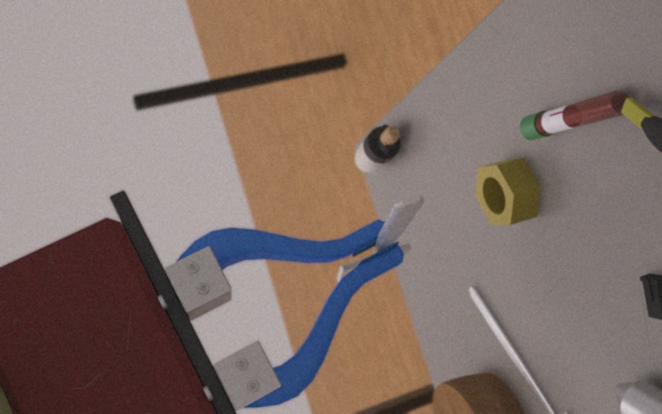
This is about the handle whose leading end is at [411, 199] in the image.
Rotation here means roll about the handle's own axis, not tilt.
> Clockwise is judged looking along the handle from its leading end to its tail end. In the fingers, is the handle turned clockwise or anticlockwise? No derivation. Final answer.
clockwise
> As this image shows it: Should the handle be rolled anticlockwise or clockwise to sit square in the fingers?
anticlockwise
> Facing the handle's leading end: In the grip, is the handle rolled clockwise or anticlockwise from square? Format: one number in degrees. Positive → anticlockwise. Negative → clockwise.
-10
